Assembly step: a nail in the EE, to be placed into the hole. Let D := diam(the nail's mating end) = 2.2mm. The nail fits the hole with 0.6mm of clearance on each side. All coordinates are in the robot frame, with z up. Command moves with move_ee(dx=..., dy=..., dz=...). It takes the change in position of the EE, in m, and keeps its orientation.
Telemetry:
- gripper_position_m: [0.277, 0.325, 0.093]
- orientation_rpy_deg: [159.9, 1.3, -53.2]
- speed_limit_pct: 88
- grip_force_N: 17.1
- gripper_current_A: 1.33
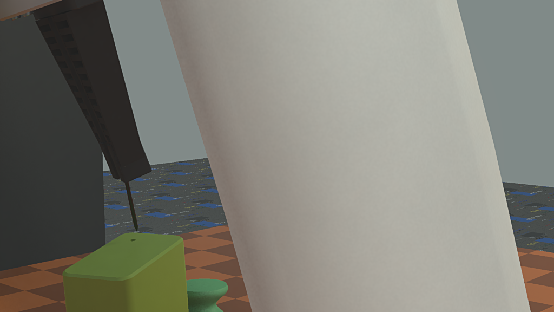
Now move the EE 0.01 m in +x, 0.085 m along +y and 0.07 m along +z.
move_ee(dx=0.010, dy=0.085, dz=0.070)
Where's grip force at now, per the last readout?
17.1 N
